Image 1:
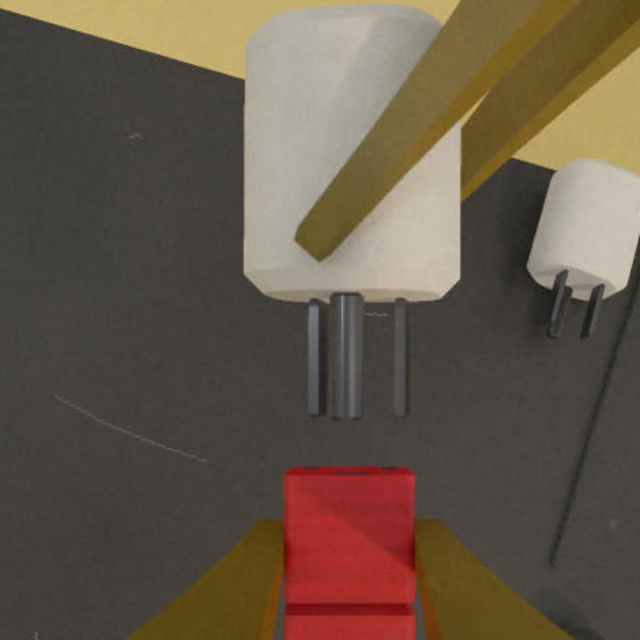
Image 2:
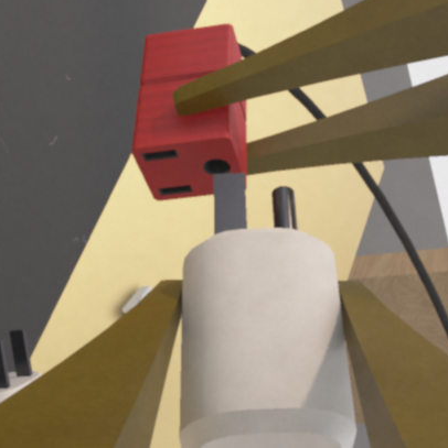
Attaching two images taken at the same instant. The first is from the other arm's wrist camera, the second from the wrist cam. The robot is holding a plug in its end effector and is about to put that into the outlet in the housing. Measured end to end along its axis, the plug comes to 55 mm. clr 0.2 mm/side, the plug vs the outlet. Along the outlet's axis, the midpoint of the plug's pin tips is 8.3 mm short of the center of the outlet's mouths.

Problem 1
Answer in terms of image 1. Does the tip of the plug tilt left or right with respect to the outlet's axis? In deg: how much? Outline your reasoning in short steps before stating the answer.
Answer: Tip at [353, 418]
50 mm back along its center line: [354, 70]
If it were straight, that would be at [353, 74]
The difference has a component of 1.2 px right
At about 6.9 px/mm, that's 1.2 / 6.9 = 0.2 mm
Its rear end leans asin(0.2 / 50) = 0° that way
Final answer: 0°

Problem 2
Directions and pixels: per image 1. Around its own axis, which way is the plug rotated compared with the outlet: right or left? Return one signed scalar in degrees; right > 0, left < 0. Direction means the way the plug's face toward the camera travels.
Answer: -10

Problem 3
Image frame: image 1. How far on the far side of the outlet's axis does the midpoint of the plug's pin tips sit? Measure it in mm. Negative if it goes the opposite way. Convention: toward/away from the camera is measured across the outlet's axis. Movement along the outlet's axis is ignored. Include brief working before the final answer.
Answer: Image 1: tip at [353, 418], outlet at [349, 470]
Image 2: tip at [254, 192], outlet at [190, 170]
Let g be the gap along the axis, d the offset away from image 1's camera, and s the offset to the right in image 1
s ≈ 0.6 mm
In image 1 it looks 7.4 mm out along the axis: 1.0 g + 0.06 d = 7.4
In image 2 it looks 13.6 mm across the axis (right is positive): -0.96 d - 0.28 s = 13.6
Solving: g = 8.3 mm, d = -14.3 mm
Final answer: -14.3

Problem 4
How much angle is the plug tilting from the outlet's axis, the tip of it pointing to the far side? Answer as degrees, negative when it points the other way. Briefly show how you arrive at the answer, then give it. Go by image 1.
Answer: If it were straight, the plug would be seen about 90° from end-on
It's seen about 87° from end-on
Its rear end leans 90 - 87 = 3° to the near side, so its tip points to the far side
Final answer: 3

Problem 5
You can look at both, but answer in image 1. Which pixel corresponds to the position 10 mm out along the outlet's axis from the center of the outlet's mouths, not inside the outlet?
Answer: [349, 407]

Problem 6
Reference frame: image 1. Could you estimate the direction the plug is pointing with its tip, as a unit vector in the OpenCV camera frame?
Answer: [0.00, 1.00, -0.01]

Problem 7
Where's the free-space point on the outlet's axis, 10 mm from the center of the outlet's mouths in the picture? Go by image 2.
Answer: [188, 208]

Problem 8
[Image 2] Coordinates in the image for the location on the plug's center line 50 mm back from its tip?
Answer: [267, 430]

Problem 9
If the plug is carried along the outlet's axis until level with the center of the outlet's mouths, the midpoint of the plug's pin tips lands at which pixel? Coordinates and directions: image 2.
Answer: [254, 161]

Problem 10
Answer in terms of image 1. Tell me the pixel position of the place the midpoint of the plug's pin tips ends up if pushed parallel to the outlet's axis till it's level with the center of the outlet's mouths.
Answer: [353, 476]

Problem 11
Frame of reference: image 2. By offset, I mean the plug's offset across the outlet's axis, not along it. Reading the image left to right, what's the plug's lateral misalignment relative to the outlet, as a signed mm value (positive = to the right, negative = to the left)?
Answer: +13.8 mm

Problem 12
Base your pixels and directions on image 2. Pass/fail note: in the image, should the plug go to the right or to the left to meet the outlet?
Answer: To the left
